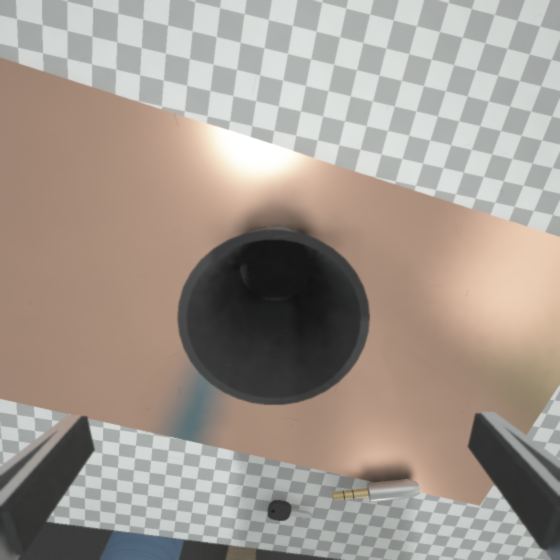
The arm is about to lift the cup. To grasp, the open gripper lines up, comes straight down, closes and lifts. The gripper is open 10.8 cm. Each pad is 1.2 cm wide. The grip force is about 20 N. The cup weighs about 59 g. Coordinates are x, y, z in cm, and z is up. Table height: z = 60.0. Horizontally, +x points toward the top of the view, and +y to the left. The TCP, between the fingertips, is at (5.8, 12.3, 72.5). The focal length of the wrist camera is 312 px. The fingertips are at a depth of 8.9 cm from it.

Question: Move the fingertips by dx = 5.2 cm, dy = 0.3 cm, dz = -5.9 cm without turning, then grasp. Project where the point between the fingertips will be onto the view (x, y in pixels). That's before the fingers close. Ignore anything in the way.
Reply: (273, 221)

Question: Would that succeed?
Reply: No

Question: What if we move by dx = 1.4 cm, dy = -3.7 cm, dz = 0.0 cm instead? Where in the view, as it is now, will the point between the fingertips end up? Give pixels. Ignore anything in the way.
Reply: (416, 390)

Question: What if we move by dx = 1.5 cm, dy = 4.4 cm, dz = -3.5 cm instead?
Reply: (164, 329)

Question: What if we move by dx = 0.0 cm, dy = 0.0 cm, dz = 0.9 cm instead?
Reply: (284, 459)

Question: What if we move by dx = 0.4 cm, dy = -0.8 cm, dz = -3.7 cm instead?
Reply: (300, 351)
